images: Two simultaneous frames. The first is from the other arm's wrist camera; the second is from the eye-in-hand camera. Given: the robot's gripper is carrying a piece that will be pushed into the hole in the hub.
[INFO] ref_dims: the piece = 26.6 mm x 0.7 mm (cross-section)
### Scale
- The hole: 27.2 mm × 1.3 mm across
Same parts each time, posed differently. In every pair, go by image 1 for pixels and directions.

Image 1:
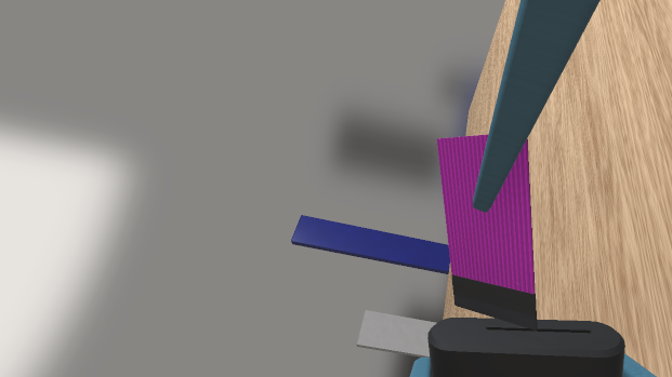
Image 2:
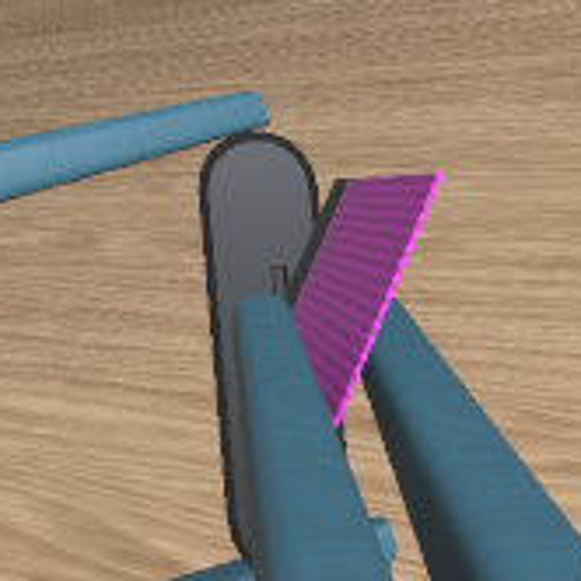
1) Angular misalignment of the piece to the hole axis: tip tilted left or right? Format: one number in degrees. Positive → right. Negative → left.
2
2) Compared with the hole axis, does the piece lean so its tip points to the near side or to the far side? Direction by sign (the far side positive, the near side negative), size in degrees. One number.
-3
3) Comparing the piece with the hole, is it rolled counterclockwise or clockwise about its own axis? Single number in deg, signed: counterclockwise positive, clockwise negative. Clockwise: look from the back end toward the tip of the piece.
-31
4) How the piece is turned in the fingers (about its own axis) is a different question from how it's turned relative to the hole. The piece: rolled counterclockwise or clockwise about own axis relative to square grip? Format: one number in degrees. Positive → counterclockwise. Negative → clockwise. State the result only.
-28
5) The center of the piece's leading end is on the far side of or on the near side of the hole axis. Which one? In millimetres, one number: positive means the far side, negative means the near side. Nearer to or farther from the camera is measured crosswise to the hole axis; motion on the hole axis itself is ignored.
1.3

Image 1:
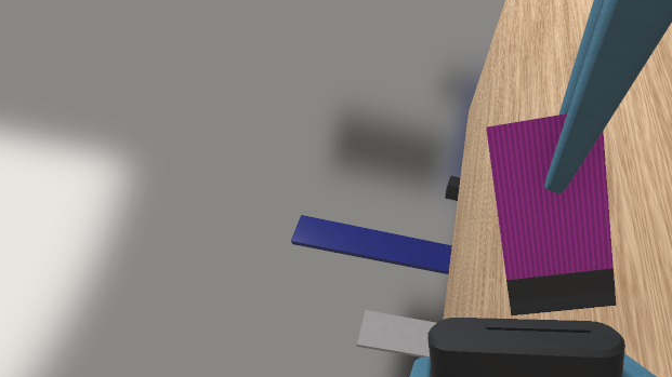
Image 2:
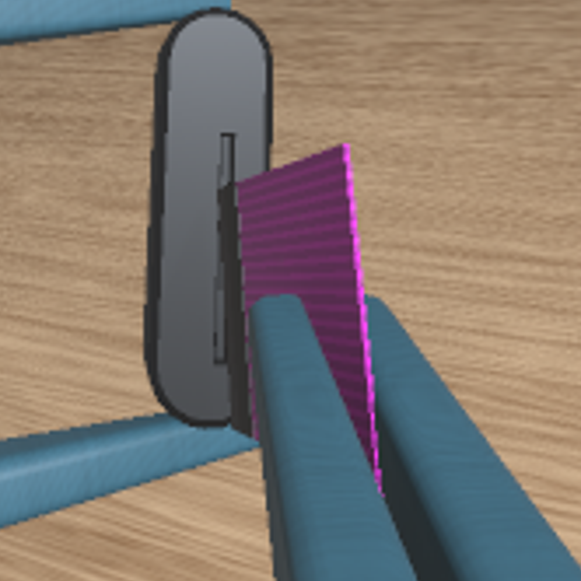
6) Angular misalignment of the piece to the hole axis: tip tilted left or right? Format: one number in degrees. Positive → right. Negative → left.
6
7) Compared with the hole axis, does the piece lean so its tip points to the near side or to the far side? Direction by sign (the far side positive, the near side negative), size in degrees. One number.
-6
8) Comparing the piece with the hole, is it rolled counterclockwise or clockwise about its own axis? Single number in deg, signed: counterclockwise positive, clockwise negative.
5
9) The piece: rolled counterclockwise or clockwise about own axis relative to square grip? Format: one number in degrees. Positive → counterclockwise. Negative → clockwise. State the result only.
0

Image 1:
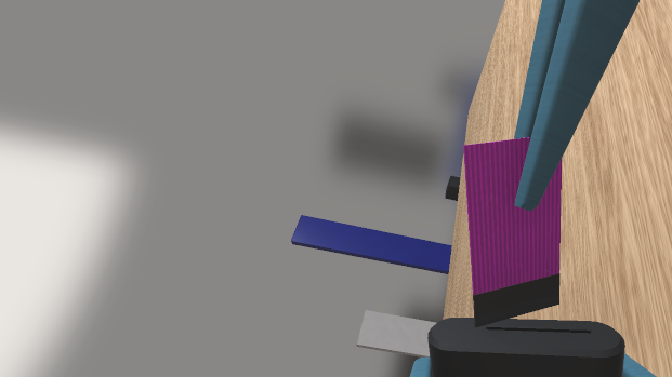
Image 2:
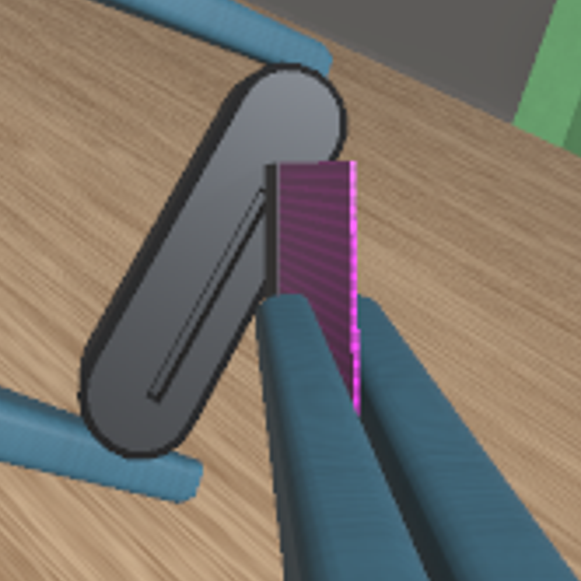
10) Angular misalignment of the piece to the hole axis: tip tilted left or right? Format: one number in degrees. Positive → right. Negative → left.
0
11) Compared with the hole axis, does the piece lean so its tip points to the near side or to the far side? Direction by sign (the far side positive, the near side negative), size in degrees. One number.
0
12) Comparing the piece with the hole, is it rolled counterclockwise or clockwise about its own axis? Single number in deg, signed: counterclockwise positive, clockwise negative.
29
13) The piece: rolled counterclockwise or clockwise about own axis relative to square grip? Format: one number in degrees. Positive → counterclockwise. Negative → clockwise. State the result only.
-4
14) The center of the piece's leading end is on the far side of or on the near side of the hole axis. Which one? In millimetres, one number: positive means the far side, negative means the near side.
4.6

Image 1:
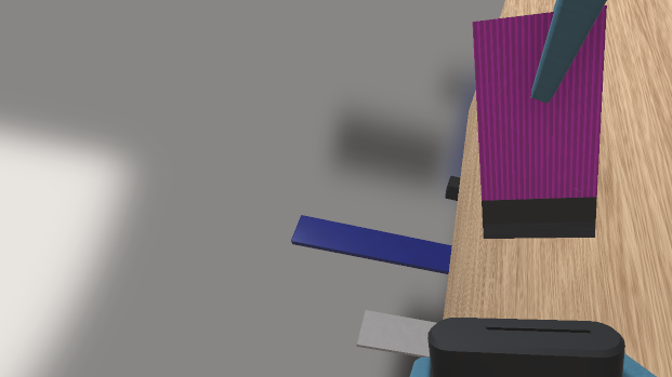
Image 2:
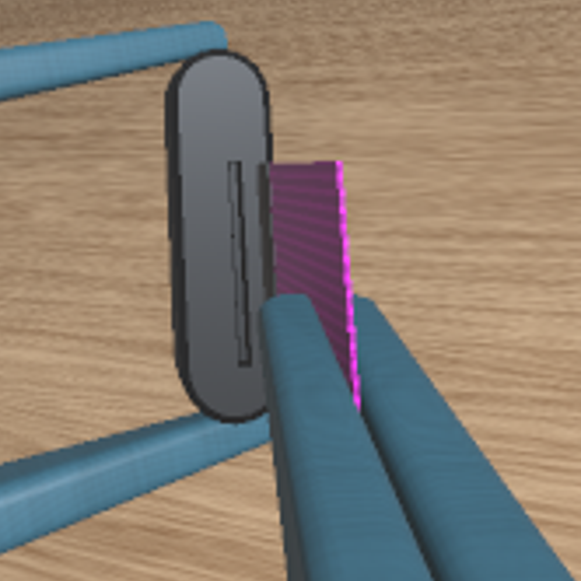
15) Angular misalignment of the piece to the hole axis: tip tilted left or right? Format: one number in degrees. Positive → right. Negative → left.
0
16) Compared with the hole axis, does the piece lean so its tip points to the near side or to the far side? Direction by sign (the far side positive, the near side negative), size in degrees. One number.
0
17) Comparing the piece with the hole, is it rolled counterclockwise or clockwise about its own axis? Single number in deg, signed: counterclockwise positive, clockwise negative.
0
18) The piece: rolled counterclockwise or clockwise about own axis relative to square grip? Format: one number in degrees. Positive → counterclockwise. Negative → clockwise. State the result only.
0
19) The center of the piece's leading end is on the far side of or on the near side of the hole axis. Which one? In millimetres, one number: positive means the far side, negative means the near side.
0.0

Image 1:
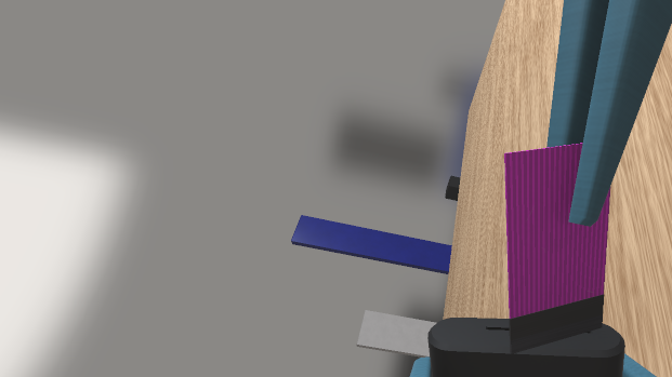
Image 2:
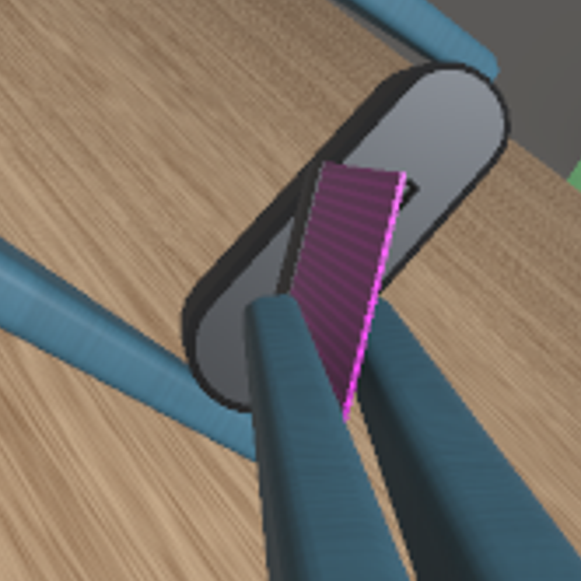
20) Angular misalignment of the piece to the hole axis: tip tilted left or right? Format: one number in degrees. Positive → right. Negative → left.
0
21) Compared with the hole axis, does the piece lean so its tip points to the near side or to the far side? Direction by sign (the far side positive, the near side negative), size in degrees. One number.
0
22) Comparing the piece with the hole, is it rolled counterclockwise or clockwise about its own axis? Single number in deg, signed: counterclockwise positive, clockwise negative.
27
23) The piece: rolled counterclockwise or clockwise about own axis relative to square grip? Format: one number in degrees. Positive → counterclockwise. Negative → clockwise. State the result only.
-18
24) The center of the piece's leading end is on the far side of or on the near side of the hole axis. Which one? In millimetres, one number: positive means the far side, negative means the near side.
-4.0
